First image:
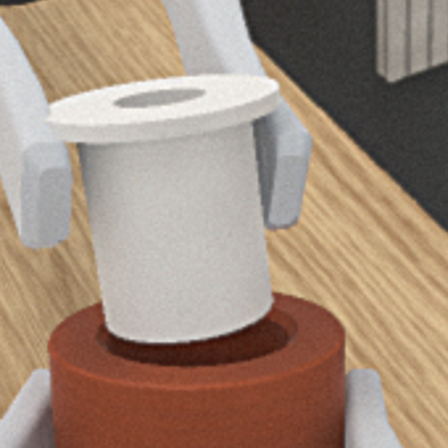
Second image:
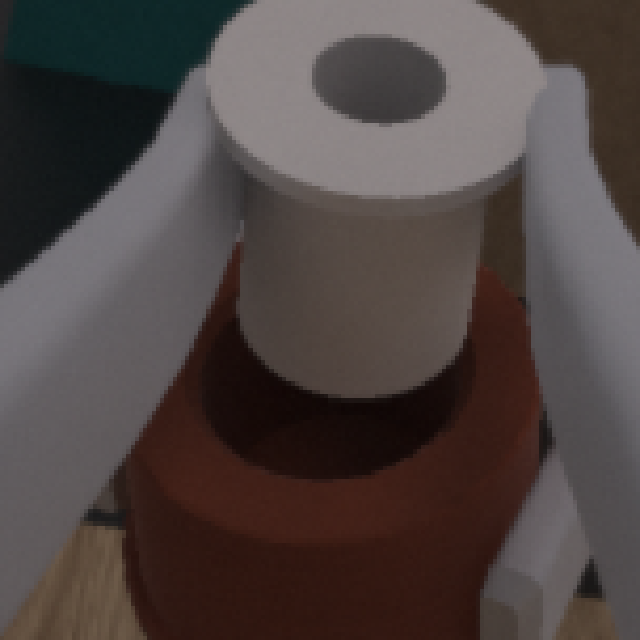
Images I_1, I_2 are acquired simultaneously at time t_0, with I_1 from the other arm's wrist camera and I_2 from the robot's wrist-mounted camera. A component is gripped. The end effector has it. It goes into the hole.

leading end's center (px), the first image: (189, 310)
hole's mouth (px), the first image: (198, 329)
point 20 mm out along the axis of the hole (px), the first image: (193, 176)
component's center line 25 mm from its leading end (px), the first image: (161, 110)
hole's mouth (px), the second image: (330, 364)
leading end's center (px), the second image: (354, 307)
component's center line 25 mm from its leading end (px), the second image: (377, 93)
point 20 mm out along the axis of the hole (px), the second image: (323, 197)
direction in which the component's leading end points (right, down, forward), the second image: [-0.13, 0.81, 0.57]
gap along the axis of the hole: 4 mm
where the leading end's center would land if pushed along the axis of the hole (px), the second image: (355, 338)
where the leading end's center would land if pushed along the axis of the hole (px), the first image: (190, 339)
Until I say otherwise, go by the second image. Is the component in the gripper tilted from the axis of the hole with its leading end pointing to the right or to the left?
left
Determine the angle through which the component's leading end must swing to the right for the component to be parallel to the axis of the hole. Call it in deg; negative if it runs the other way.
5.8
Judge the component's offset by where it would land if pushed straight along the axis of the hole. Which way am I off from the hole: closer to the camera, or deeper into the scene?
Deeper into the scene.
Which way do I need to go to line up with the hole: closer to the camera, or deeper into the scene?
Closer to the camera.
